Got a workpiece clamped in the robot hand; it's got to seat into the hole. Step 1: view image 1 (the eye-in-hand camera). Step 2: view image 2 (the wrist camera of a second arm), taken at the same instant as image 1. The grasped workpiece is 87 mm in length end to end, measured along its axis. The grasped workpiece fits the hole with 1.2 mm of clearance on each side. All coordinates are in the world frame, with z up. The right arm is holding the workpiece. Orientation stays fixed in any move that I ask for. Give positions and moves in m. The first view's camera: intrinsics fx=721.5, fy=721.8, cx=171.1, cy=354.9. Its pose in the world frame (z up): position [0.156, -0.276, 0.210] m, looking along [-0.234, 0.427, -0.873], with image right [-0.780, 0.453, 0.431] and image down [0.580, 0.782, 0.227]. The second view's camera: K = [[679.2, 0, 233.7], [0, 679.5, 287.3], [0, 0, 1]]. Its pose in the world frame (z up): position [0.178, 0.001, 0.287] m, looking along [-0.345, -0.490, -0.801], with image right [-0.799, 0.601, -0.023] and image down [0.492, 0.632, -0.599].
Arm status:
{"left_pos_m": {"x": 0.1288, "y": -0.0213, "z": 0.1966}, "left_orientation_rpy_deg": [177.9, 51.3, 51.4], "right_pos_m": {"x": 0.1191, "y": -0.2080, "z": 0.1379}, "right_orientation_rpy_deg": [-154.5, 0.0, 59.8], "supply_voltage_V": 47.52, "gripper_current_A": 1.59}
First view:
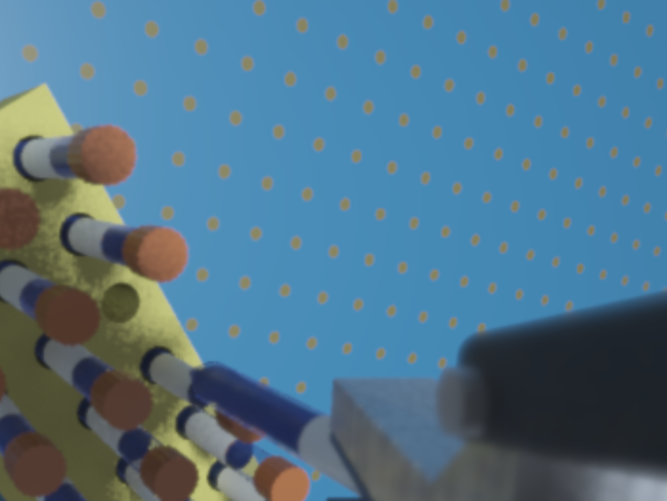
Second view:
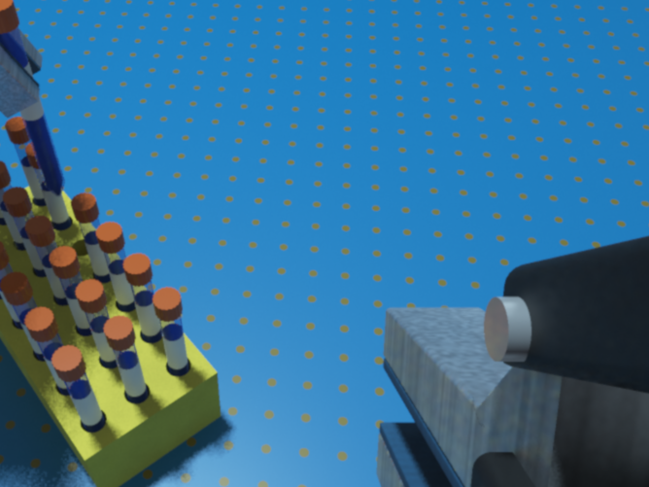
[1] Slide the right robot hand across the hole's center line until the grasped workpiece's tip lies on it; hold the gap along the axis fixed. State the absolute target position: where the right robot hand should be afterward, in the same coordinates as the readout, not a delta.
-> {"x": 0.1145, "y": -0.2137, "z": 0.1379}
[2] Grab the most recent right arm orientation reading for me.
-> [-154.5, 0.0, 59.8]
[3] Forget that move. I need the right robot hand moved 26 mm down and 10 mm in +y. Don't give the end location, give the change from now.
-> {"x": 0.0000, "y": 0.0100, "z": -0.0260}
